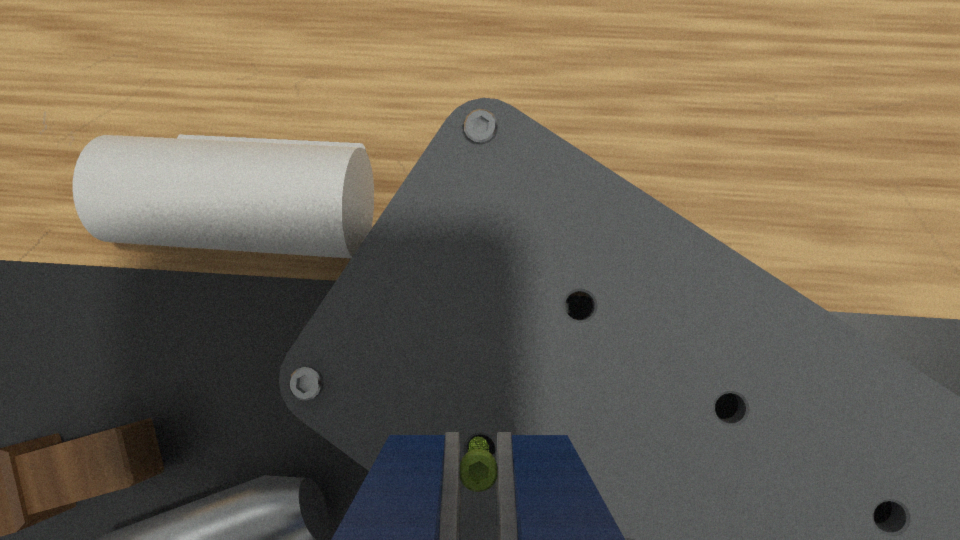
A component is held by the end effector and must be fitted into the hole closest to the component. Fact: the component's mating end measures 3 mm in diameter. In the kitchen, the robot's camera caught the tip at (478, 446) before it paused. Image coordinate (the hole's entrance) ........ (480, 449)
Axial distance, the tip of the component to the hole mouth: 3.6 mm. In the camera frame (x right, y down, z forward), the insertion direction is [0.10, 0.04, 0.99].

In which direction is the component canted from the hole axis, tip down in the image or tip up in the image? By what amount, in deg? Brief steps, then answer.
Tip at (478, 446)
20 mm back along its center line: (478, 471)
If it were straight, that would be at (461, 481)
The difference has a component of 10.4 px up in the image
At about 8.51 px/mm, that's 10.4 / 8.51 = 1.2 mm
Its rear end leans asin(1.2 / 20) = 3° that way, so its tip points down in the image
Answer: down, 3°
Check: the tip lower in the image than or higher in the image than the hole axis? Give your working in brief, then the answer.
Tip at (478, 446), hole at (480, 449)
Gap along the axis ≈ 3.6 mm
Pushed straight in, it lands at (480, 441)
Its miss has a component of 8.1 px up in the image
Scale that way ≈ 6.55 px/mm
Offset = 8.1 / 6.55 = 1.2 mm
Answer: higher
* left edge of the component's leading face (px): (468, 446)
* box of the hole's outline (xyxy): [466, 434, 495, 464]
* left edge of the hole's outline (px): (466, 449)
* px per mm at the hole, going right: 6.5
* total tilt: 7°
